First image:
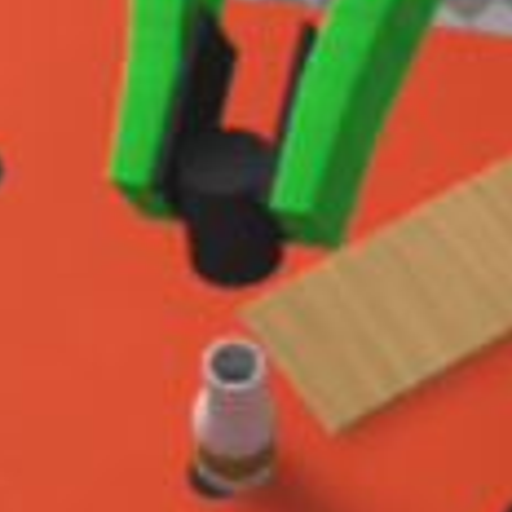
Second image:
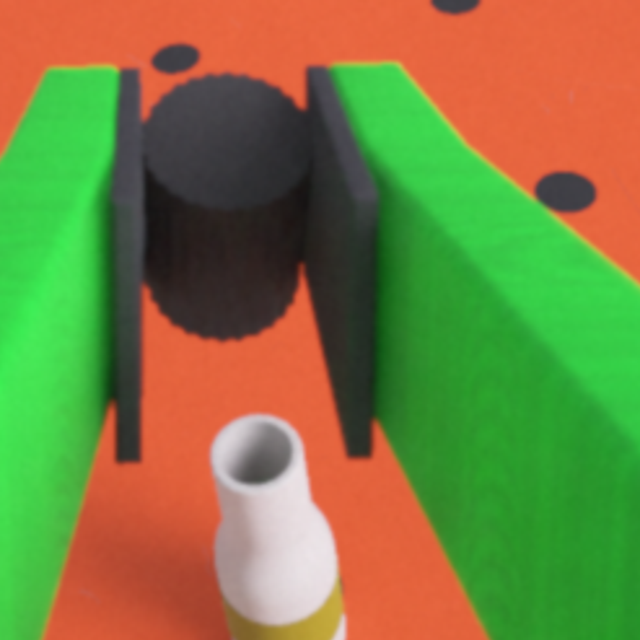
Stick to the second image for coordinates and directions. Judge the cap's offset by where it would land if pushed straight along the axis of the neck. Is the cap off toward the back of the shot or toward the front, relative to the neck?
Toward the front
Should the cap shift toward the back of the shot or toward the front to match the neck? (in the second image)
Toward the back
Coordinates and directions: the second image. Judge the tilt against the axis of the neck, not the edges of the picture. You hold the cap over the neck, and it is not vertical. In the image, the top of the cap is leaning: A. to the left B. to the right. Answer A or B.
B
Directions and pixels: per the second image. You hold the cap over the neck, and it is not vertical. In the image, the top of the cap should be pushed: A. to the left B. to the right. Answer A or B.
A
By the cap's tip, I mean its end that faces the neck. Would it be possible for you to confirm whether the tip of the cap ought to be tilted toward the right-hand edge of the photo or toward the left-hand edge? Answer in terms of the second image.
It ought to be tilted toward the right-hand edge.
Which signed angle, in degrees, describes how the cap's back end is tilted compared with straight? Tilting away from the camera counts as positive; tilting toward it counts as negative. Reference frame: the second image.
-12°
